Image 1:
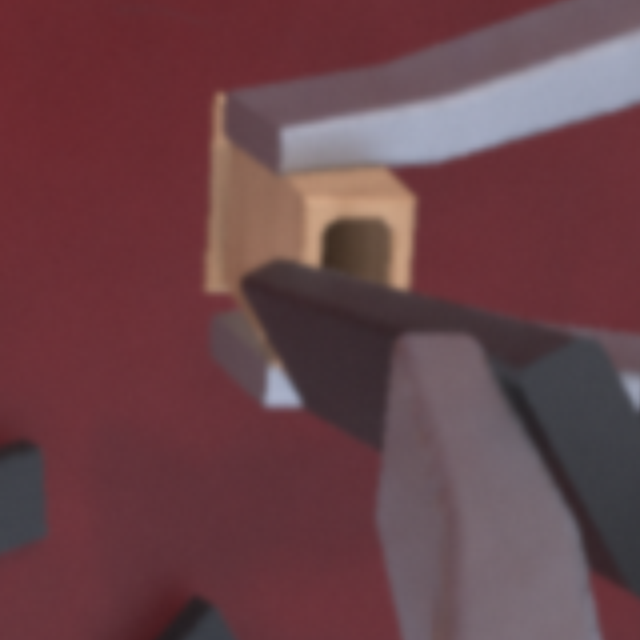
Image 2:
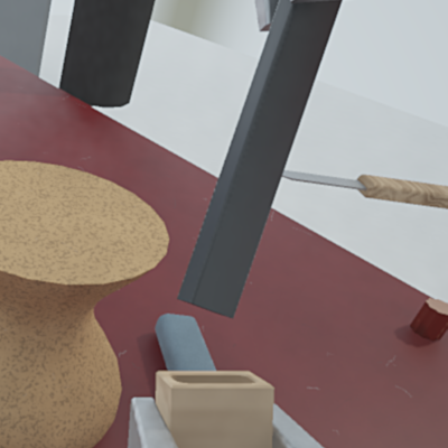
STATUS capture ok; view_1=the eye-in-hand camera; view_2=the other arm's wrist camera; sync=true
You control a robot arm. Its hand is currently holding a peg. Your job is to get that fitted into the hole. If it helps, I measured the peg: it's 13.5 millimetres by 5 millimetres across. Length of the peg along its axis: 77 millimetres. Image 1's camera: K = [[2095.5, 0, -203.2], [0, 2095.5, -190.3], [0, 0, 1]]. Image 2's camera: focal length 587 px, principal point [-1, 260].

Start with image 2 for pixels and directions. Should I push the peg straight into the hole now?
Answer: Not yet. Tilt the peg's tail end 16.3 deg to the left and 10.8 deg toward the viewer, pivoting on its tip. Roll it 27.2 deg clockwise, as seen from its tail end. Move the peg 1.8 mm to the right and 9.5 mm toward the viewer. Then guide it straight in.
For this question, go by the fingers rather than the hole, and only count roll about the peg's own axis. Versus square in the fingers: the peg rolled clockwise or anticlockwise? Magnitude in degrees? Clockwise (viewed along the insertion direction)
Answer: 28.4 deg anticlockwise
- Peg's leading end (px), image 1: [295, 334]
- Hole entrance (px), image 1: [354, 295]
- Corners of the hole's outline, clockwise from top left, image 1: [324, 219], [395, 219], [384, 370], [314, 371]
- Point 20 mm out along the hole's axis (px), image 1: [428, 388]
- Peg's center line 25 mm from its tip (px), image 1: [367, 364]
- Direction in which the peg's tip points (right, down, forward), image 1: [0.01, 0.15, 0.99]
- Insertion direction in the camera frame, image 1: [-0.06, -0.18, 0.98]
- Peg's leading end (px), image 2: [205, 308]
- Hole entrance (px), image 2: [212, 377]
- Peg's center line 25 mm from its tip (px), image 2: [243, 197]
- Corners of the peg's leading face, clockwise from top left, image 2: [174, 298], [192, 303], [235, 319], [217, 313]
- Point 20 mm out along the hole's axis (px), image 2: [215, 276]
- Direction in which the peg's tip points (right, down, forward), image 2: [-0.33, 0.95, 0.00]
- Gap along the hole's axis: 12.2 mm
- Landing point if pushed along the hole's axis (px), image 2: [203, 365]
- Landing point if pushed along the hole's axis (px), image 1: [258, 280]
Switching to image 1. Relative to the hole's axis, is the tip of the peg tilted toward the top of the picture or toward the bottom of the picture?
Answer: Down
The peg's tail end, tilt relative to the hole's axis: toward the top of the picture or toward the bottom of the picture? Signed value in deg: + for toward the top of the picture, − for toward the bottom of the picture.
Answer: 19.1
